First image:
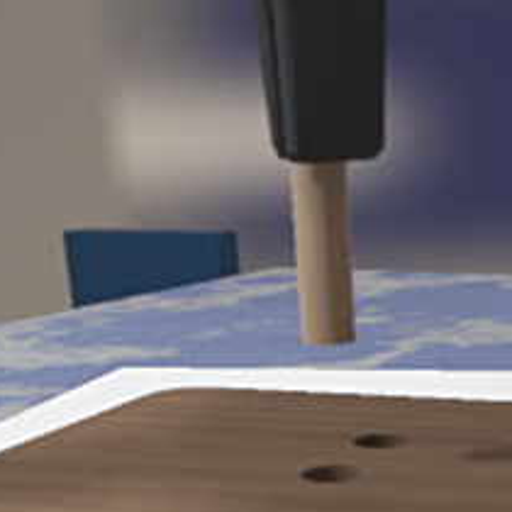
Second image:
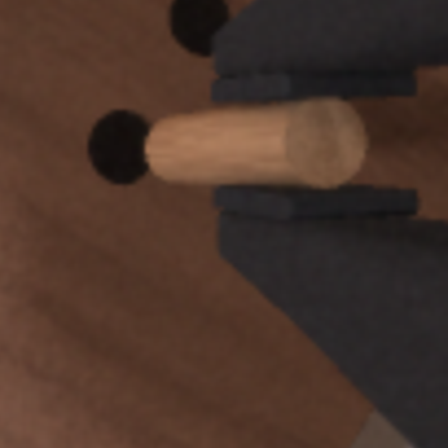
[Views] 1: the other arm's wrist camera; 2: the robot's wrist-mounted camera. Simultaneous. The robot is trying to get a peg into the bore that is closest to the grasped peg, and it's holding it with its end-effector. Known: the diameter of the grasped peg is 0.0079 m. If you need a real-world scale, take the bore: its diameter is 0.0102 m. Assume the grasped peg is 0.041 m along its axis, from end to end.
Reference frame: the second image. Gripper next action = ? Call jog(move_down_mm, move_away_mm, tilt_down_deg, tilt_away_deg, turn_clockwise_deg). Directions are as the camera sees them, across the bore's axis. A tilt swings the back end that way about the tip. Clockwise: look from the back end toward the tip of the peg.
jog(-0.6, -0.5, 0, 0, 0)
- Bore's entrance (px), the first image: [332, 473]
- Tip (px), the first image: [329, 341]
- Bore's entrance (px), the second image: [125, 147]
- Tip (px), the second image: [177, 149]
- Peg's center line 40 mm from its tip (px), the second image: [322, 142]
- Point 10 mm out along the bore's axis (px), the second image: [147, 145]
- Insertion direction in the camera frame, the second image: [-0.18, 0.05, 0.98]
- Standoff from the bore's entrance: 20.4 mm
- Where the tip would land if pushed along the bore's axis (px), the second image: [129, 151]
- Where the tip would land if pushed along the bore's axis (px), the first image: [336, 474]
